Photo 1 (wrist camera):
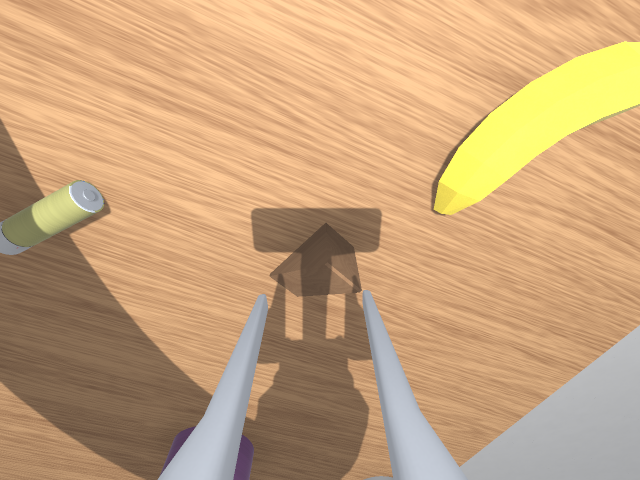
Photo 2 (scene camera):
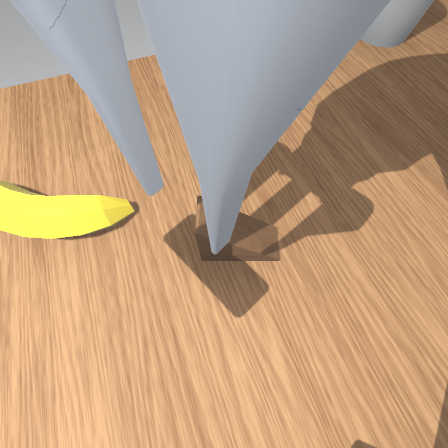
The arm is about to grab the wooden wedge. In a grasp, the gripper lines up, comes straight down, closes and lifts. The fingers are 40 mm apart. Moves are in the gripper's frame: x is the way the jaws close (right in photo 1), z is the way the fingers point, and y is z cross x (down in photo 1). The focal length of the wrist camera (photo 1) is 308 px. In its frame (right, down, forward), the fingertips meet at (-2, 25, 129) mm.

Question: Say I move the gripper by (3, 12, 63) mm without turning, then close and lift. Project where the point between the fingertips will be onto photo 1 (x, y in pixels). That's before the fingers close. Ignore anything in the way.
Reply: (321, 246)

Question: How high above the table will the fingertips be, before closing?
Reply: 21 mm

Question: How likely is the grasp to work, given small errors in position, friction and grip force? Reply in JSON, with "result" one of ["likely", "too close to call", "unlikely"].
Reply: {"result": "unlikely"}
